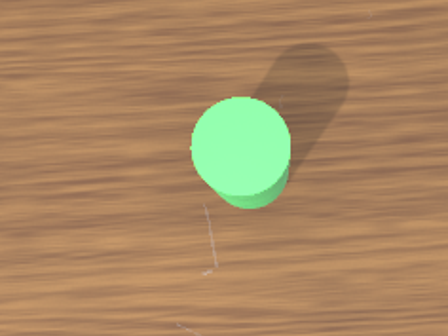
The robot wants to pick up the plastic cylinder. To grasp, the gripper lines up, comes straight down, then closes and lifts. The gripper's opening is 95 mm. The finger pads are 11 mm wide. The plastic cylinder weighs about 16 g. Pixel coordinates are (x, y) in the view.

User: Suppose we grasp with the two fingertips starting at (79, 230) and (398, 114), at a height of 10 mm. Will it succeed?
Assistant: Yes.
